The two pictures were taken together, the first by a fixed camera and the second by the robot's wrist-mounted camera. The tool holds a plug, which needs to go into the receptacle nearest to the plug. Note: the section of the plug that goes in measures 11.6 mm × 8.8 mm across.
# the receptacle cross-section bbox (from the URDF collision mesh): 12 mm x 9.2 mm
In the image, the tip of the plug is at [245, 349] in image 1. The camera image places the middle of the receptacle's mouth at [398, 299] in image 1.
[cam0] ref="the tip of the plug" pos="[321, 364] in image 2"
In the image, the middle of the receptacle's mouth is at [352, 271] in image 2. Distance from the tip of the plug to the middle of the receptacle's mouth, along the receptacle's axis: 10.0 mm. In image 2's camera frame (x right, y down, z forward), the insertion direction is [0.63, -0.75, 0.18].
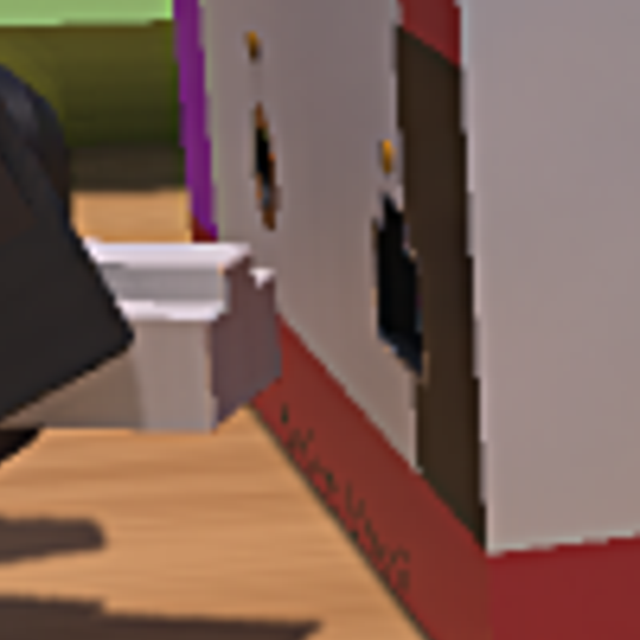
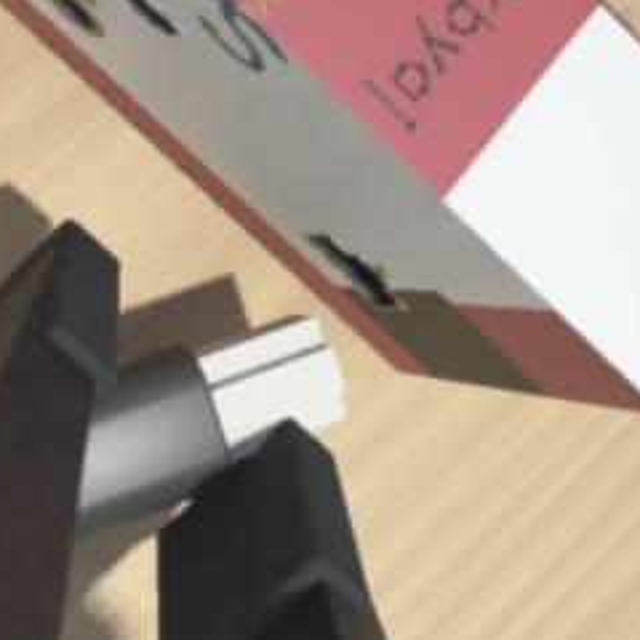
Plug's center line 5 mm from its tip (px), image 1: [163, 346]
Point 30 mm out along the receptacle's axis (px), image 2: [182, 482]
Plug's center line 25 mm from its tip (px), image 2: [113, 441]
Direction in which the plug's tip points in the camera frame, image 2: [0.91, -0.31, 0.26]
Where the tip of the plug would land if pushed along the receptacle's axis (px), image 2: [375, 295]
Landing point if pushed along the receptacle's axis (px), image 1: [415, 331]
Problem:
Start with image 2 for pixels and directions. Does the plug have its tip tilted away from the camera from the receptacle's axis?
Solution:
Yes
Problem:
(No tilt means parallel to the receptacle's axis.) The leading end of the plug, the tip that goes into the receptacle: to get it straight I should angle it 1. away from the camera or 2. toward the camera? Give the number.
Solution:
2
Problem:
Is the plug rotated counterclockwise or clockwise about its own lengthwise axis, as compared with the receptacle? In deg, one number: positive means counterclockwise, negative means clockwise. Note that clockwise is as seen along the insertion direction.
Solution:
-1
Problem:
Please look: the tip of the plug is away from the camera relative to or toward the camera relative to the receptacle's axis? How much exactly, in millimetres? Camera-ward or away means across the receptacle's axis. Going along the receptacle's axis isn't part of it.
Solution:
Away, 2.3 mm
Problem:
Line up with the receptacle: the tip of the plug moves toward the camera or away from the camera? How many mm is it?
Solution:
Toward, 2.3 mm
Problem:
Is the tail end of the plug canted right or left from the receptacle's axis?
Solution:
Left
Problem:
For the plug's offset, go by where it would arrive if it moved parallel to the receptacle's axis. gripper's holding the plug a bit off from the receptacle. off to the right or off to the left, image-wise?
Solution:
to the right
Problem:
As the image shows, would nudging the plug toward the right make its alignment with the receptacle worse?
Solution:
Yes
